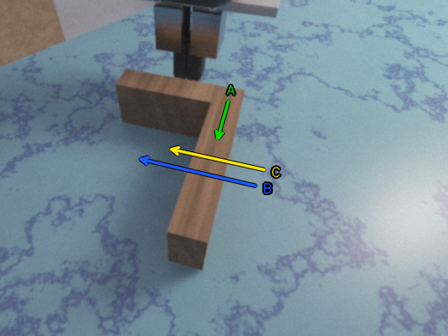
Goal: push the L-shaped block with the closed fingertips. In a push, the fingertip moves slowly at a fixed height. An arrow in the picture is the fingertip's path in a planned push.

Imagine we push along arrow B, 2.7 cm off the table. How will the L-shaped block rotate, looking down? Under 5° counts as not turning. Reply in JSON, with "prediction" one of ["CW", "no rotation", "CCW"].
{"prediction": "CW"}
